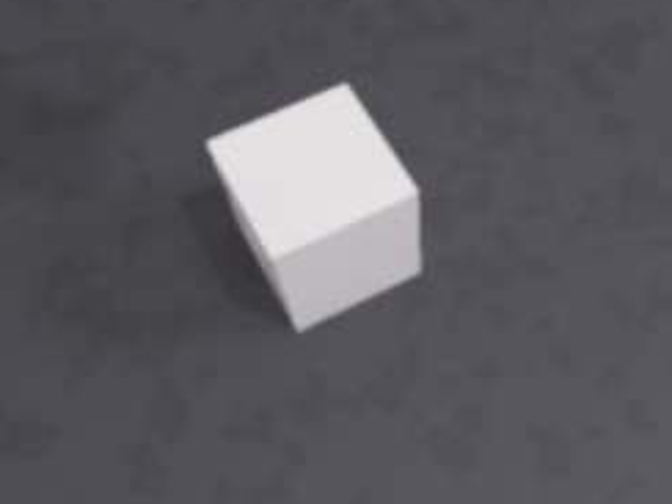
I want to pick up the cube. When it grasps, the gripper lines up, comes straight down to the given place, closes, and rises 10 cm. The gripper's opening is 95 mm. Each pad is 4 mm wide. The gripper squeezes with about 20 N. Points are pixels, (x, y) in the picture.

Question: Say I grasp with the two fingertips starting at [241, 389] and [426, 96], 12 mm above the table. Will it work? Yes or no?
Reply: Yes
